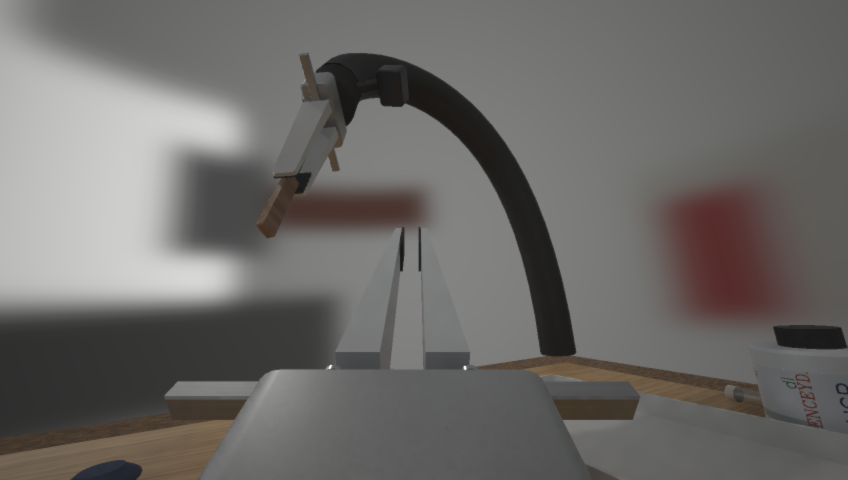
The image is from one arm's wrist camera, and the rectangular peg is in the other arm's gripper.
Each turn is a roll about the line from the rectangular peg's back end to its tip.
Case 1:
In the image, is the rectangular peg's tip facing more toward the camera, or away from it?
toward
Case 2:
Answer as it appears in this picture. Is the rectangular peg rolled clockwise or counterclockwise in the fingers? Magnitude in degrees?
counterclockwise, 12°
